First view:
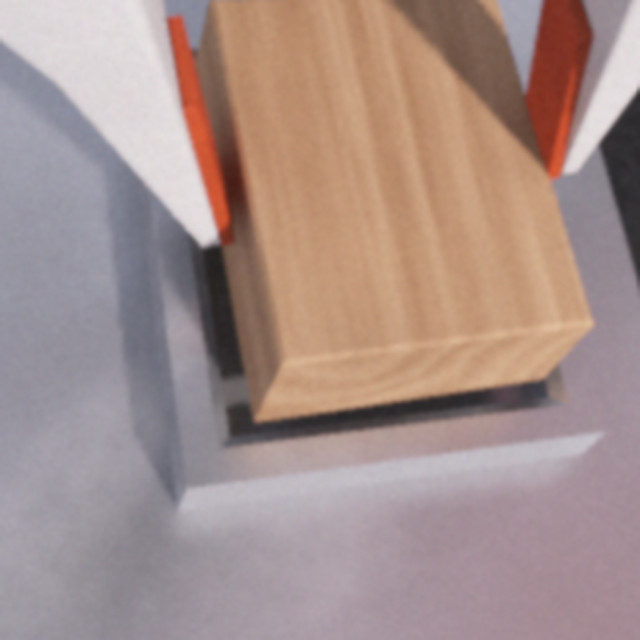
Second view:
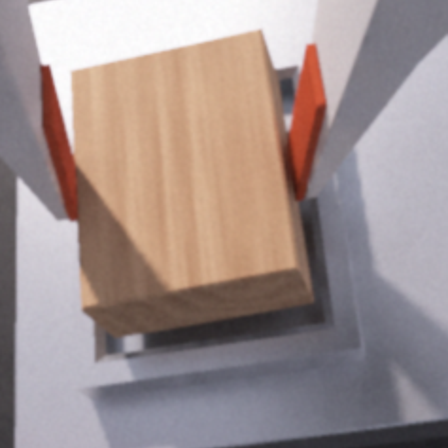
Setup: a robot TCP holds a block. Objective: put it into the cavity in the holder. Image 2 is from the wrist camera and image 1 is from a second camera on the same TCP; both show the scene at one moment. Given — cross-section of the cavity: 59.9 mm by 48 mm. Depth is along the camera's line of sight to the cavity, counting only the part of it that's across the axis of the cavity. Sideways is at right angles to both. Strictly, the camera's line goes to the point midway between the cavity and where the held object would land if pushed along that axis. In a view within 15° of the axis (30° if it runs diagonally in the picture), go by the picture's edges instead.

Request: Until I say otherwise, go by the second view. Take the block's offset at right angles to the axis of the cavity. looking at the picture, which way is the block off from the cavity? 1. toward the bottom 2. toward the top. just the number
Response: 2
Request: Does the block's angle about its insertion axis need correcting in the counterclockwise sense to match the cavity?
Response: No.
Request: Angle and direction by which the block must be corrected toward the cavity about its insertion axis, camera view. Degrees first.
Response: 2° clockwise
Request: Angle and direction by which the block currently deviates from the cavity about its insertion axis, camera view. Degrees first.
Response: 2° counterclockwise
